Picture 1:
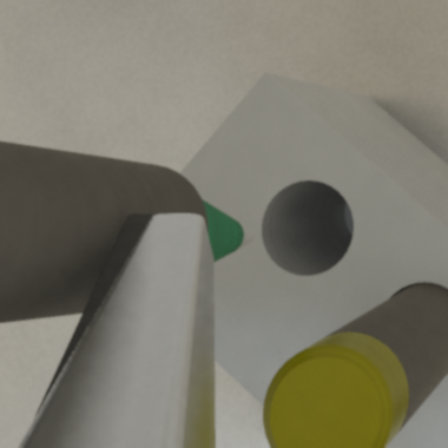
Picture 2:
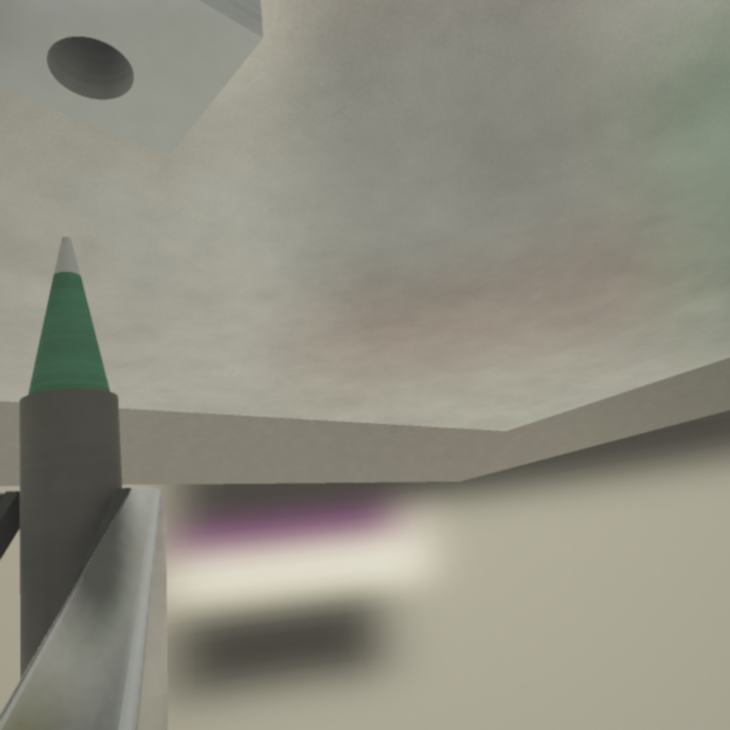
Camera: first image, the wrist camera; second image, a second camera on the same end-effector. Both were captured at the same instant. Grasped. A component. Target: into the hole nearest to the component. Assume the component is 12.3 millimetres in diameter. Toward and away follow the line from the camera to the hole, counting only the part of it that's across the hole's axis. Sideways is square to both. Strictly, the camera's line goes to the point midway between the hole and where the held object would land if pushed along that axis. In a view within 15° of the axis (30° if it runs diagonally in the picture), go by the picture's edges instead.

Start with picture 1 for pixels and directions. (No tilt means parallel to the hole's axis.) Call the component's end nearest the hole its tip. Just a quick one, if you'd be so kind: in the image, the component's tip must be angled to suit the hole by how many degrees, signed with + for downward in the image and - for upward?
-5°

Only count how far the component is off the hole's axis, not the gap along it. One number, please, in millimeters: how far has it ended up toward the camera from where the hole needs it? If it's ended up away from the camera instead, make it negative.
+3.1 mm

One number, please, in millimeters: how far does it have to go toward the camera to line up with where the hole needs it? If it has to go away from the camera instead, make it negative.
-3.1 mm

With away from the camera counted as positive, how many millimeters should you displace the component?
3.1 mm
